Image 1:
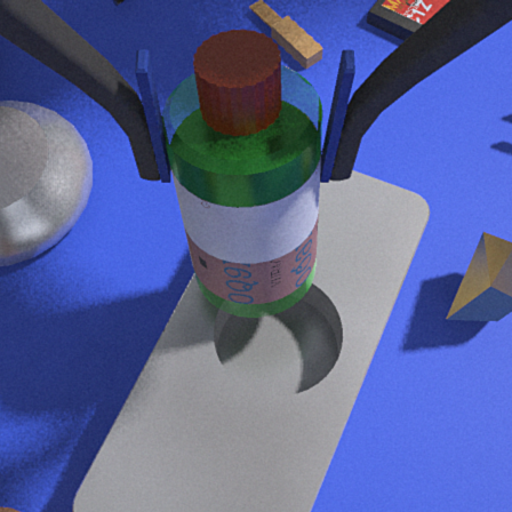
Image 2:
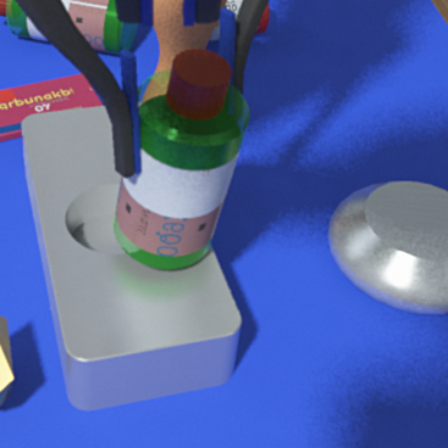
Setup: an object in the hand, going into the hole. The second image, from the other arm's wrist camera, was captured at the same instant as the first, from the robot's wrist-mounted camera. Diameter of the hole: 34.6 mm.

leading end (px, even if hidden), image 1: [255, 269]
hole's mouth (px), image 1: [278, 332]
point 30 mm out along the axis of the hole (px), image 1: [279, 287]
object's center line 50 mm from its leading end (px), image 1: [243, 139]
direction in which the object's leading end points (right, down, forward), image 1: [0.06, 0.53, 0.84]
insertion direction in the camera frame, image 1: [0.03, 0.41, 0.91]
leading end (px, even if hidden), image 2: [161, 233]
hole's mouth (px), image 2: [116, 217]
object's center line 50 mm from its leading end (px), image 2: [188, 123]
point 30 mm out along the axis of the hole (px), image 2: [116, 149]
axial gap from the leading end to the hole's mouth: 2.9 mm
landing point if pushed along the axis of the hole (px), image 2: [161, 239]
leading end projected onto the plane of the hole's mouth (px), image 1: [255, 273]
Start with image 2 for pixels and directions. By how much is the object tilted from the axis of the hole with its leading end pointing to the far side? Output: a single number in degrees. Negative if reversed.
5.4
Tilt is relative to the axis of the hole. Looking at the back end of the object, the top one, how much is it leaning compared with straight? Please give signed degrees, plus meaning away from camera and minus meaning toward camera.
-5.4°
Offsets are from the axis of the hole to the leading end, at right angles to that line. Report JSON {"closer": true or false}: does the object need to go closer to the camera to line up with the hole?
{"closer": false}
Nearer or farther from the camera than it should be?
nearer
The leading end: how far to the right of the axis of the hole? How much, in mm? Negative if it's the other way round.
15.6
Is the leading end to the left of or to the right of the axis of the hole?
right
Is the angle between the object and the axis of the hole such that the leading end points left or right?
left
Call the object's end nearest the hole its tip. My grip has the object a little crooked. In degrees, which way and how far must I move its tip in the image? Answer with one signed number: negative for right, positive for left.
-6.5°
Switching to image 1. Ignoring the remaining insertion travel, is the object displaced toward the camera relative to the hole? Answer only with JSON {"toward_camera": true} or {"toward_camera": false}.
{"toward_camera": false}
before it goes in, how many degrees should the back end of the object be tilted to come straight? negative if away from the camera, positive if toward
+8.3°
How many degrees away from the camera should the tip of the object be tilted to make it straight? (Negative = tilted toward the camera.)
8.3°
